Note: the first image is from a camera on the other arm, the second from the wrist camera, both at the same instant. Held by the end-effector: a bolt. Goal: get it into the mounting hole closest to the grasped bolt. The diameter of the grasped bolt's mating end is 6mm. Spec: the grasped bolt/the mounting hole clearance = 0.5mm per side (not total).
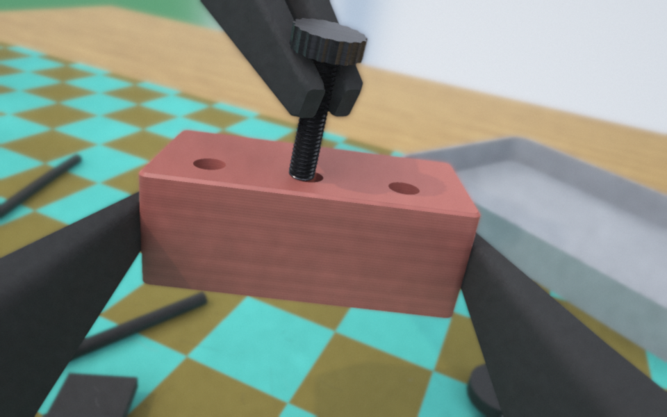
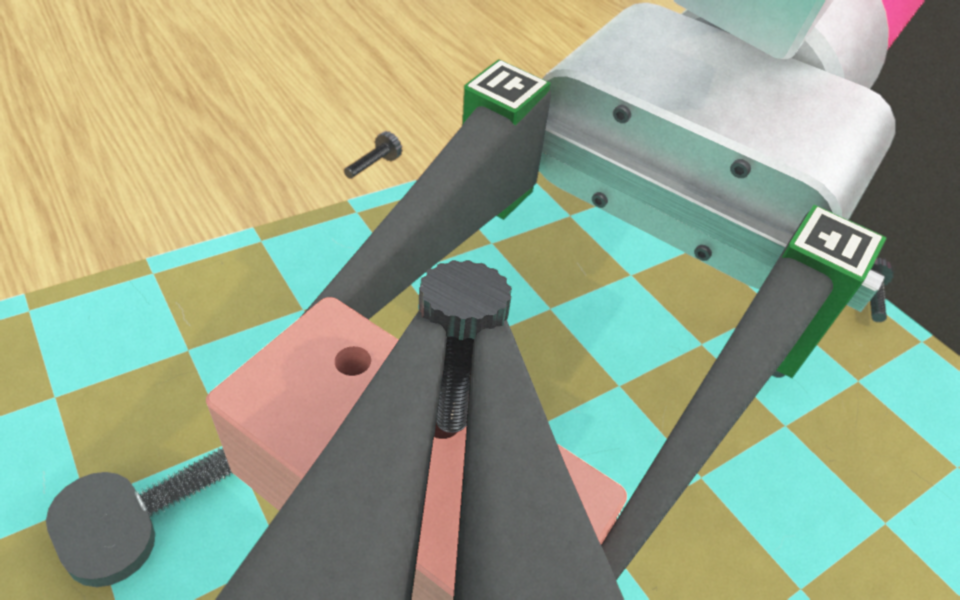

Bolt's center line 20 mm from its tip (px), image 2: (460, 341)
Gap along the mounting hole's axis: 0.06 cm
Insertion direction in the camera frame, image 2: [-0.09, 0.65, 0.75]
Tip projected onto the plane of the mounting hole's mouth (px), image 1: (301, 177)
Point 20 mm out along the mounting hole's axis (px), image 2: (448, 357)
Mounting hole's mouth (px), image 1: (307, 176)
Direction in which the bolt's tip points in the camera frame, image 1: [-0.21, 0.82, 0.53]
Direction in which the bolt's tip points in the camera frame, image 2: [-0.10, 0.76, 0.64]

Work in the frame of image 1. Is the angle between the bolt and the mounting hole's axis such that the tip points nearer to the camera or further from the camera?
Further

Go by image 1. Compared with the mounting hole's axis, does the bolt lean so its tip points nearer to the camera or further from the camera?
Further
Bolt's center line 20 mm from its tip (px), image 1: (318, 88)
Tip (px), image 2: (451, 421)
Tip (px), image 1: (301, 174)

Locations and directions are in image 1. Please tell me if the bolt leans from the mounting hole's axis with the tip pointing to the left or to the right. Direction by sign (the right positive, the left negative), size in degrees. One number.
-4.6

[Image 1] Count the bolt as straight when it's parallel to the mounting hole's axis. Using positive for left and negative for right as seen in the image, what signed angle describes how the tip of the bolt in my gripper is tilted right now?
4.6°
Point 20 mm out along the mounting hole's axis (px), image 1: (318, 86)
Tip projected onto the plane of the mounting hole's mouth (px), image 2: (451, 422)
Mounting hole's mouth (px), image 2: (442, 422)

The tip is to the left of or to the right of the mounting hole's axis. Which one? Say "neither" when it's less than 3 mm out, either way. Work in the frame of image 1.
neither

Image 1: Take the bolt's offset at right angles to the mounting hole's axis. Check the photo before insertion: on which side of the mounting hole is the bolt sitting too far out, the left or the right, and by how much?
The left, 1.4 mm

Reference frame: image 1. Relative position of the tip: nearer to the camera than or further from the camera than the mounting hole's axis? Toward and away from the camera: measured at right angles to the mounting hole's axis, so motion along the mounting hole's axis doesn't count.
Nearer
